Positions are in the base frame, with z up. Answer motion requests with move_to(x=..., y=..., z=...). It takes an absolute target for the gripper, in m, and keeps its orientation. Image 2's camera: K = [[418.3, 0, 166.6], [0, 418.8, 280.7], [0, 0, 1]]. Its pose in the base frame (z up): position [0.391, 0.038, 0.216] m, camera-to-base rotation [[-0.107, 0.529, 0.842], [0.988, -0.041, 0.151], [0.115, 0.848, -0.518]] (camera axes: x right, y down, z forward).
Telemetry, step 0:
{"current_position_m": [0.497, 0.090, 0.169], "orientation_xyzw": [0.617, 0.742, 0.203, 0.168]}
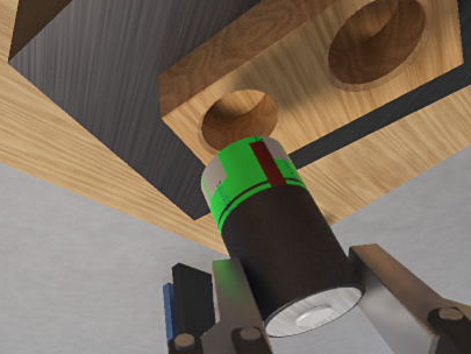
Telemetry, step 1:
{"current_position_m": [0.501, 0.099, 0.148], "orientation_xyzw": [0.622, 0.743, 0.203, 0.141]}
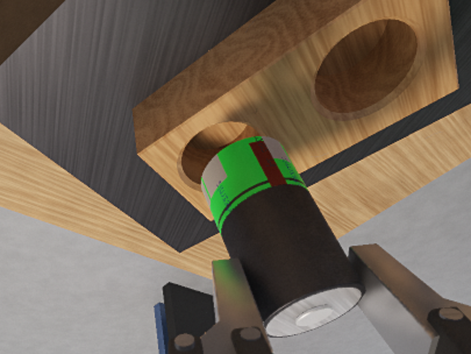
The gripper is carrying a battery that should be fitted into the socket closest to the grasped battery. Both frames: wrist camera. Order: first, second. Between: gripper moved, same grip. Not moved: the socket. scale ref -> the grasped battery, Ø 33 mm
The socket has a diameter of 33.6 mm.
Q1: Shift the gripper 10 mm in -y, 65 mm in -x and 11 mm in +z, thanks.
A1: move_to(x=0.436, y=0.089, z=0.159)
